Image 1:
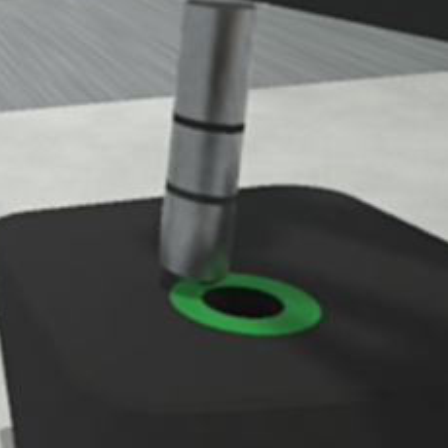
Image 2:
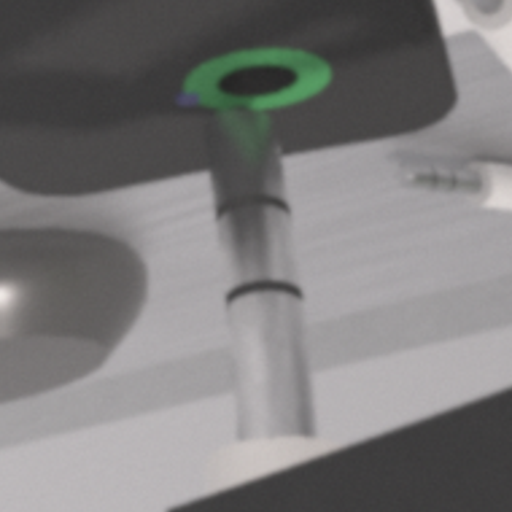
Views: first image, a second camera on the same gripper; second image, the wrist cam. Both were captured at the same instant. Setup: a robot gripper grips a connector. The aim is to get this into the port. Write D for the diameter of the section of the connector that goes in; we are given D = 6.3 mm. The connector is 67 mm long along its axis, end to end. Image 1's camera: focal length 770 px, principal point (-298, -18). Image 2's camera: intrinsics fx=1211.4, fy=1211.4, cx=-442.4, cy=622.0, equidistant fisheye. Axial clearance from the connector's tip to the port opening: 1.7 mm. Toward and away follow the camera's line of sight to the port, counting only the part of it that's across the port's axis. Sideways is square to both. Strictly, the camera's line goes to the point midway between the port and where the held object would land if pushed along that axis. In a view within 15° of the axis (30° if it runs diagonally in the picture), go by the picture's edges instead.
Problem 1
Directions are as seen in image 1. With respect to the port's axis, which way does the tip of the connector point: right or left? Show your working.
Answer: Tip at (191, 275)
20 mm back along its center line: (210, 91)
If it were straight, that would be at (167, 91)
The difference has a component of 43.6 px right
At about 11.25 px/mm, that's 43.6 / 11.25 = 3.9 mm
Its back end leans asin(3.9 / 20) = 11° that way, so its tip points left
Answer: left

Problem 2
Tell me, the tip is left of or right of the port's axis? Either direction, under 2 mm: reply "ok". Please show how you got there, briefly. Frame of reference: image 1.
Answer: Tip at (191, 275), port at (241, 302)
Gap along the axis ≈ 1.7 mm
Pushed straight in, it lands at (193, 290)
Its miss has a component of 47.7 px left
Scale that way ≈ 11.48 px/mm
Offset = 47.7 / 11.48 = 4.2 mm
Answer: left

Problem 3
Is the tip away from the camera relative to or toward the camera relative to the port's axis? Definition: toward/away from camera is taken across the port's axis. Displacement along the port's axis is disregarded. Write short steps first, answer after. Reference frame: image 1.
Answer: Image 1: tip at (191, 275), port at (241, 302)
Image 2: tip at (237, 119), port at (257, 80)
Let g be the gap along the axis, d the offset away from image 1's camera, and s the offset to the right in image 1
s ≈ -4.2 mm
In image 1 it looks 2.2 mm out along the axis: 0.9 g + 0.44 d + 0.01 s = 2.2
In image 2 it looks -2.4 mm across the axis (right is positive): -0.98 d + 0.2 s = -2.4
Solving: g = 1.7 mm, d = 1.6 mm
Answer: away

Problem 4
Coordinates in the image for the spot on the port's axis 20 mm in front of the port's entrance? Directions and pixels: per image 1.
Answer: (217, 110)

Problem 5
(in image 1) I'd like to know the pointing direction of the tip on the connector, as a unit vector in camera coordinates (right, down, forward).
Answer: [-0.03, 0.99, 0.11]

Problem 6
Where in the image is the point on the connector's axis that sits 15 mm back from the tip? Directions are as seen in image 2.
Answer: (261, 279)

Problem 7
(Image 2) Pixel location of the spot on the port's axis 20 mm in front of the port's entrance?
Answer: (296, 319)

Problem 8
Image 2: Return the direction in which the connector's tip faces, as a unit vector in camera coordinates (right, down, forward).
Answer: [0.08, -0.99, 0.15]

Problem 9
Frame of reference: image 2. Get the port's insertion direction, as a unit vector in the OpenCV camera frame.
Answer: [-0.04, -1.00, -0.01]

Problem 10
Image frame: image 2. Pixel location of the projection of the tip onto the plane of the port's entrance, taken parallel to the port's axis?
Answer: (234, 100)
